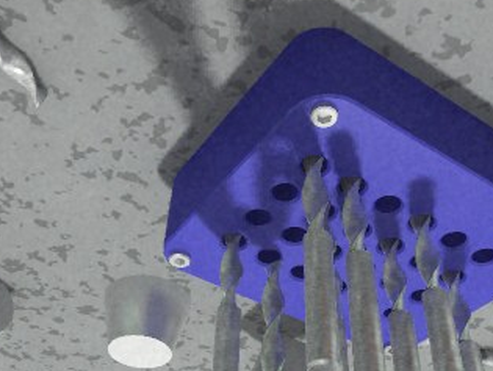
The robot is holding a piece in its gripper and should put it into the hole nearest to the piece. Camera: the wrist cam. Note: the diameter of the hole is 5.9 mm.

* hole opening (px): (269, 258)
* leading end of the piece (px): (274, 265)
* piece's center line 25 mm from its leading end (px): (272, 357)
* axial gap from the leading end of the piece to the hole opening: 2 mm
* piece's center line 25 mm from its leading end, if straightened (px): (272, 357)
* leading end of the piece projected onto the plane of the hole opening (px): (274, 258)
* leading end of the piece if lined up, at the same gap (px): (268, 265)
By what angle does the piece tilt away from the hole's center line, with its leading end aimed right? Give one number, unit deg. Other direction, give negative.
0.0
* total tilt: 0.0°
